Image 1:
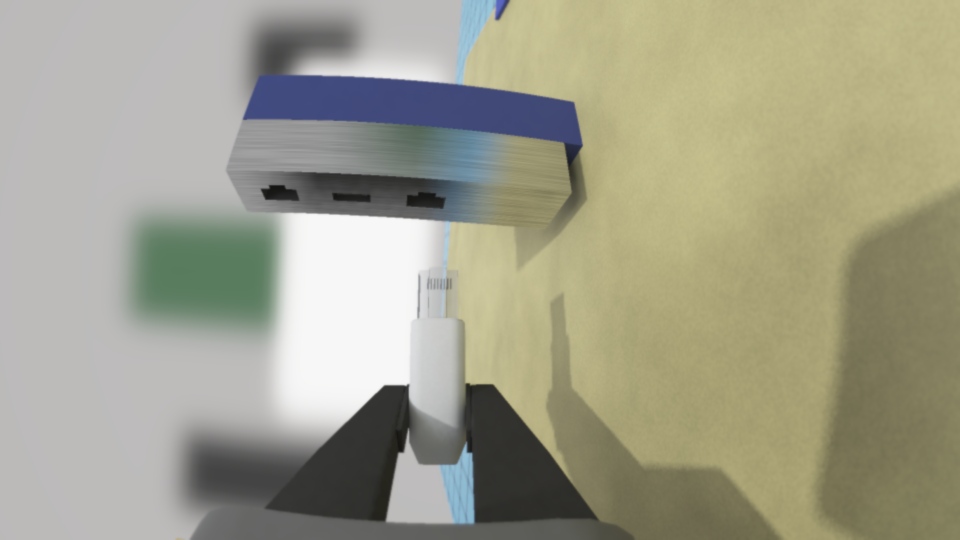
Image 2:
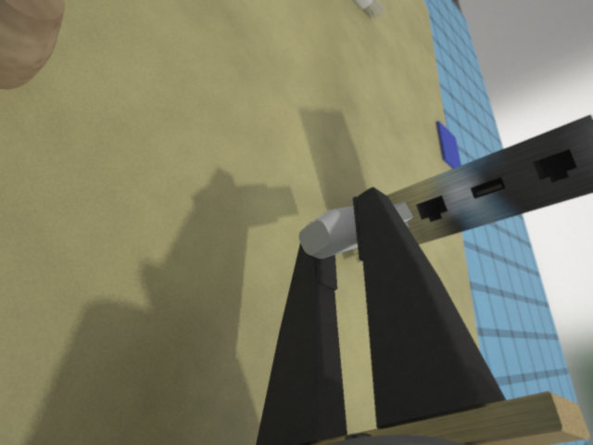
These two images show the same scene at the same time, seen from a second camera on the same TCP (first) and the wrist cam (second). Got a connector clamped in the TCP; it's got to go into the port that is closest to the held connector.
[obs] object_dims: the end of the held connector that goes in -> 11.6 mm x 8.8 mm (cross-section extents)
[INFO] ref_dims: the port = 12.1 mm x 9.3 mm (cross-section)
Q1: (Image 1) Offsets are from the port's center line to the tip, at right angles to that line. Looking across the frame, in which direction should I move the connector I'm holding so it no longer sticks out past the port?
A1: To the left.

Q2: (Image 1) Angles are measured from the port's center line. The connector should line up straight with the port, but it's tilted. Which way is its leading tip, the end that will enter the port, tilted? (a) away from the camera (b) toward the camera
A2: b

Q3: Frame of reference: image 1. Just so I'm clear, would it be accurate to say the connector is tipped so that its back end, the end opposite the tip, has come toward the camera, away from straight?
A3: No

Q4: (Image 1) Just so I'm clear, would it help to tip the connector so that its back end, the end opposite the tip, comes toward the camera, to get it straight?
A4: Yes

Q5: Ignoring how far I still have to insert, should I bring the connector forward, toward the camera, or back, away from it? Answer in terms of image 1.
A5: I should bring it forward.

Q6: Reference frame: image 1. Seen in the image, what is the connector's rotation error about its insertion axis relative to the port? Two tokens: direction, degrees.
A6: anticlockwise 10

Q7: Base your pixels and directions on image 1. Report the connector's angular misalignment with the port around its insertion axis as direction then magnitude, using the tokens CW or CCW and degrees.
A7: CCW 10
